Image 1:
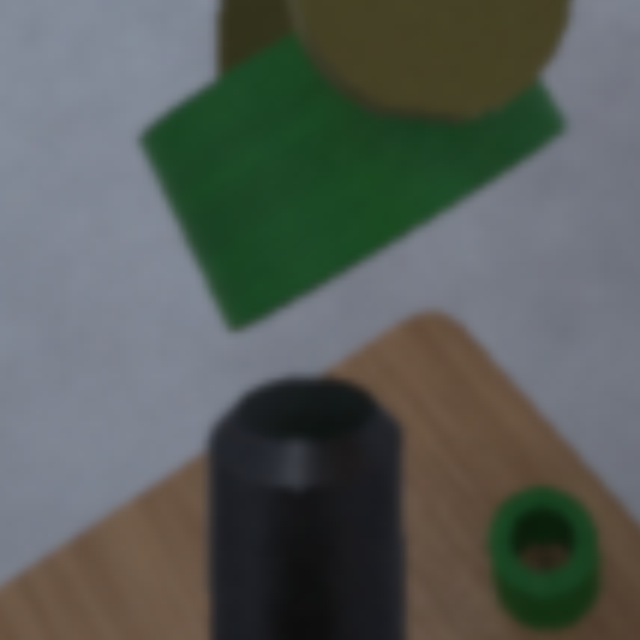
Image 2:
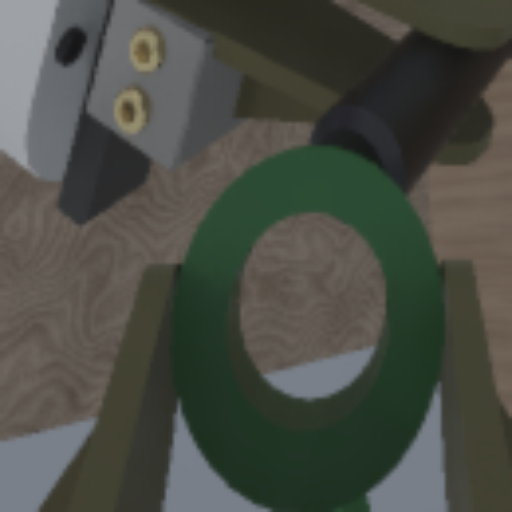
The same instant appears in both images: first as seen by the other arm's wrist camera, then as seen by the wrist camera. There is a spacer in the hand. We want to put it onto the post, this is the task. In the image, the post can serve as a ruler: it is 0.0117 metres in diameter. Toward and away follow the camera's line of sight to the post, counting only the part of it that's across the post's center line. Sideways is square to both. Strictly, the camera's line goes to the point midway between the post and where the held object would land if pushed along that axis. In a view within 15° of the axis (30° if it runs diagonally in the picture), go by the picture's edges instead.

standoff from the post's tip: 10 mm
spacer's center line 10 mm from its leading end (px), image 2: (309,312)

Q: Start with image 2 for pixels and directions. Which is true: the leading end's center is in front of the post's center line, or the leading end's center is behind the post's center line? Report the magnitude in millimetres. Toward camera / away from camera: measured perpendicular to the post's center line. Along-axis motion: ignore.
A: 4 mm behind

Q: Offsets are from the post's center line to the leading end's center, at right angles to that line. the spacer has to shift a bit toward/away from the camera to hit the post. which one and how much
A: toward, 4 mm
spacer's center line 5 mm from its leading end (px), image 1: (364,152)
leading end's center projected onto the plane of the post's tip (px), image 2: (354,243)
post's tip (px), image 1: (305,407)

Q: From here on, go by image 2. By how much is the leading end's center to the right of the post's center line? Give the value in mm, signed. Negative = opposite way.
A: 5

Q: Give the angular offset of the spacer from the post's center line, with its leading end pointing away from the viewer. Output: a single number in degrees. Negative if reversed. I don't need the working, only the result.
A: 33

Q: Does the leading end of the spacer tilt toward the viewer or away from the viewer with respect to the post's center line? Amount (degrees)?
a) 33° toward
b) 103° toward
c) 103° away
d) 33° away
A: d
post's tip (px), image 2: (349,173)
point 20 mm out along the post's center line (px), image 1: (303,68)
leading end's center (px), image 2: (312,297)
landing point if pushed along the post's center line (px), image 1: (405,387)
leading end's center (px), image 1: (403,227)

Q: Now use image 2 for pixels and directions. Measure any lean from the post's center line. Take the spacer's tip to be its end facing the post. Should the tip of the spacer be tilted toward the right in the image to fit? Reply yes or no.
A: yes

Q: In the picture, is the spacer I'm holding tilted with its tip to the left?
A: Yes

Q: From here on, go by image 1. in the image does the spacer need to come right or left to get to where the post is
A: left

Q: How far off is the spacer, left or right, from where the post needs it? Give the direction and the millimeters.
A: 6 mm right
